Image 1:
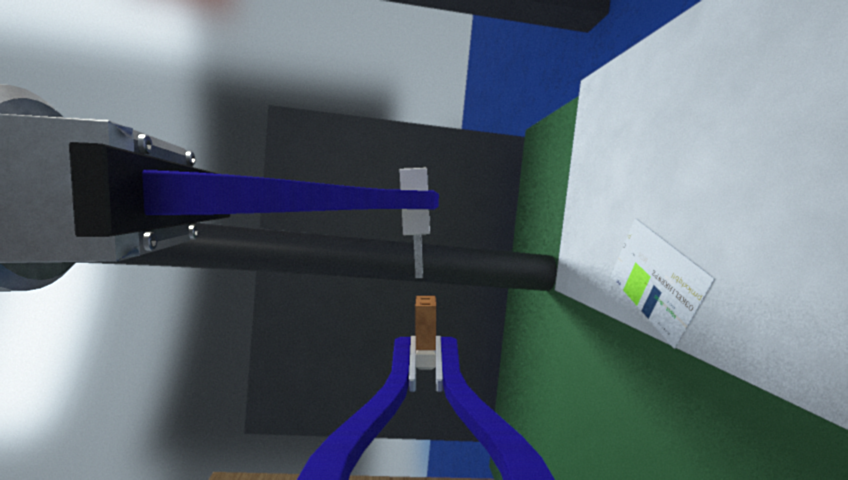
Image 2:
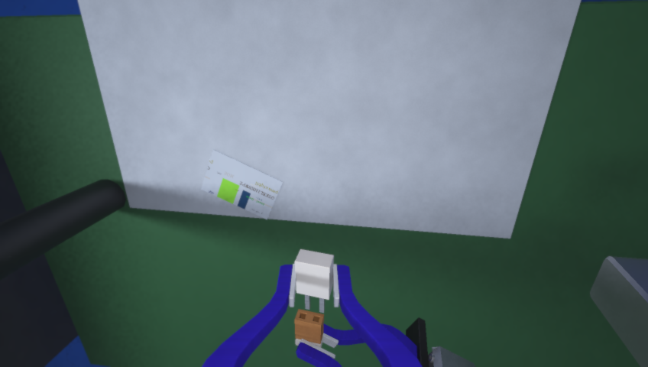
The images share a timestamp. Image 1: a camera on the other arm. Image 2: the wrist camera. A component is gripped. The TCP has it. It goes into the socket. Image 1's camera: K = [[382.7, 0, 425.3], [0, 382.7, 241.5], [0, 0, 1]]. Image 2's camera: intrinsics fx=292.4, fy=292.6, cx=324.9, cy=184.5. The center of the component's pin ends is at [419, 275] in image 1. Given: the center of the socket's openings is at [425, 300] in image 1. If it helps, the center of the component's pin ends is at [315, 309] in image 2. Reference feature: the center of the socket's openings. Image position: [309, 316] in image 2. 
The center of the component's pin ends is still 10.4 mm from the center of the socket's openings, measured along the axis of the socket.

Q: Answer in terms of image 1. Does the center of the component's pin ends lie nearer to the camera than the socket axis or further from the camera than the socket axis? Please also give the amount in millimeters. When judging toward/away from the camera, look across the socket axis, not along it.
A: nearer, 3.8 mm
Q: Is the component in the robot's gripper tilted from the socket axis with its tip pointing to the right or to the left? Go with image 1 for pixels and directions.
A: right
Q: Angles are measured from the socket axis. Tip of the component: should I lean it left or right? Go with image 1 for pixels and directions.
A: Left.
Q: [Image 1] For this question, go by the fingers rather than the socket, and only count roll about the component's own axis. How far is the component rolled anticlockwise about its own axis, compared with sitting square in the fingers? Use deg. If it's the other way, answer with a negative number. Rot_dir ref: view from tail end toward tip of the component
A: -14.9
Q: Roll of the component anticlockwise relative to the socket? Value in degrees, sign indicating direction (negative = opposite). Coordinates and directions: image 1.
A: -0.7
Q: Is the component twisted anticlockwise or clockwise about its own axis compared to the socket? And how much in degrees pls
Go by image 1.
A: clockwise, 0.7°
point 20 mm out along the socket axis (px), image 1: [425, 247]
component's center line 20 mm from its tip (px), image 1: [416, 220]
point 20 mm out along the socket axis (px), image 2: [309, 291]
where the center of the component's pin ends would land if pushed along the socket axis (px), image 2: [314, 321]
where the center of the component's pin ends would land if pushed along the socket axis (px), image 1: [419, 303]
